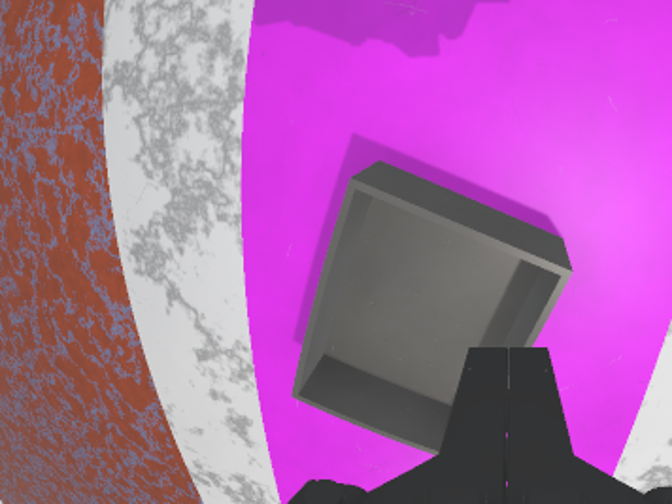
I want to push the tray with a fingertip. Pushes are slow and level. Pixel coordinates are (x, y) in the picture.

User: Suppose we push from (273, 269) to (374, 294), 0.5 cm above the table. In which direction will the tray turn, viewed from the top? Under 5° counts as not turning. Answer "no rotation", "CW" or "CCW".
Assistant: no rotation
